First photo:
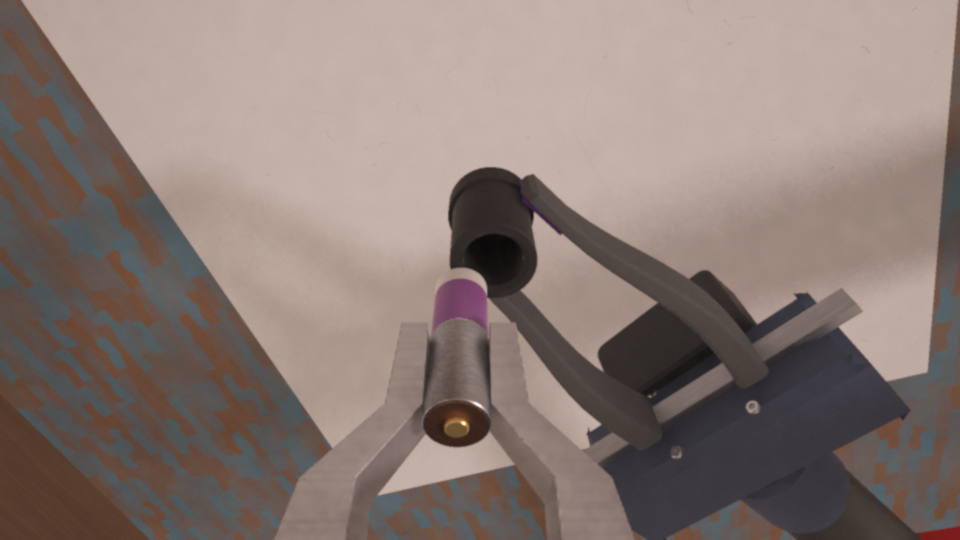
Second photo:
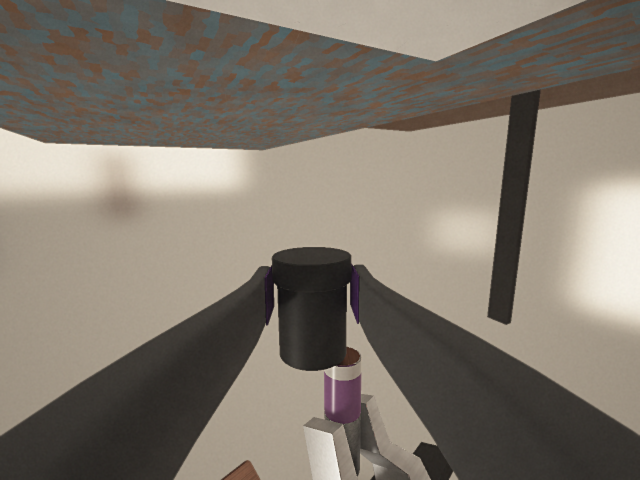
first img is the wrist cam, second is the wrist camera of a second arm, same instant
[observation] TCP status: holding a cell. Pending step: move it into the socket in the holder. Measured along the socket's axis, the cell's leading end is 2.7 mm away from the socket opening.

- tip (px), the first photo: [461, 288]
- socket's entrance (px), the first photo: [493, 263]
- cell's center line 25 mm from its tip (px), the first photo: [459, 346]
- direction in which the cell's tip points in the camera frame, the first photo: [-0.01, -0.53, 0.85]
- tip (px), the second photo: [342, 355]
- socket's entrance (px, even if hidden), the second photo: [313, 351]
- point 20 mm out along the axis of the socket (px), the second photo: [313, 400]
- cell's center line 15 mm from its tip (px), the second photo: [342, 390]
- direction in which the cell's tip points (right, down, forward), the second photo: [-0.01, -0.98, -0.18]
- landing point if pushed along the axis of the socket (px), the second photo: [342, 348]
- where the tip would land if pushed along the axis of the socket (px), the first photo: [461, 283]

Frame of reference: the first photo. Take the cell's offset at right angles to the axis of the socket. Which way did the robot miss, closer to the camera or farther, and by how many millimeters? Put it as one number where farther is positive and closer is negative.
+6.7 mm

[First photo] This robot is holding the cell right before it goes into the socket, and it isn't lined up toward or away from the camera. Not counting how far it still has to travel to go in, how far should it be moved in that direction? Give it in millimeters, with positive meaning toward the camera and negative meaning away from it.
+6.7 mm
